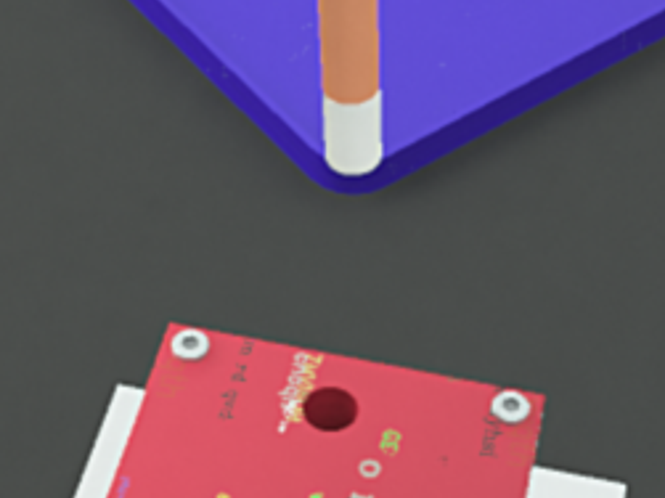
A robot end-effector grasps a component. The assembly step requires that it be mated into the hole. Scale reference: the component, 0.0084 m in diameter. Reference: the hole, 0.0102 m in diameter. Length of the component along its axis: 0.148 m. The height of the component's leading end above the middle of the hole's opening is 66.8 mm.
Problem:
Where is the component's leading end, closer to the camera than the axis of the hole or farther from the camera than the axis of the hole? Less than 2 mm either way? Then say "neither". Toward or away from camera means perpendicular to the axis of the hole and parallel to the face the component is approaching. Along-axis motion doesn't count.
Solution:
closer

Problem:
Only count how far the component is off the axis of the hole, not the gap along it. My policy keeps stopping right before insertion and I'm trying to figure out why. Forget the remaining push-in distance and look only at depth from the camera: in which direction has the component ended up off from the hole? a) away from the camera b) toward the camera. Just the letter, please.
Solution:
b

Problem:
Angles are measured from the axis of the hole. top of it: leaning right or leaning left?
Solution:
left

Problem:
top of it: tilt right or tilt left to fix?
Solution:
right

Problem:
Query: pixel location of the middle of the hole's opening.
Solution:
[330, 409]

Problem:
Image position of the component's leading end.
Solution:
[353, 159]

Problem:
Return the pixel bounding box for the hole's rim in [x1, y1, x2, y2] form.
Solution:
[301, 386, 358, 431]

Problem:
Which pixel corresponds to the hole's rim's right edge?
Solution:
[358, 410]

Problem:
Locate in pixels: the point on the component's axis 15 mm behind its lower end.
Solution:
[350, 84]

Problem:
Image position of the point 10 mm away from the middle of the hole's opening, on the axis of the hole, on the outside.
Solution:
[331, 374]

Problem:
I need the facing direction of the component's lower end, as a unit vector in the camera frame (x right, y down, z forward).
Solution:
[0.02, 0.67, 0.75]

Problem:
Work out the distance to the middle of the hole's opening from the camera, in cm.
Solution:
35.1 cm

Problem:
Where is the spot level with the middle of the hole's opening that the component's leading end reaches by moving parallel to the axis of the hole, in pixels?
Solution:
[342, 423]

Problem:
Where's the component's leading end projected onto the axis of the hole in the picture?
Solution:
[339, 144]

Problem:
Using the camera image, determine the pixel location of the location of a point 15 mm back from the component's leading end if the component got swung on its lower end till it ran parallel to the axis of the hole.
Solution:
[356, 87]
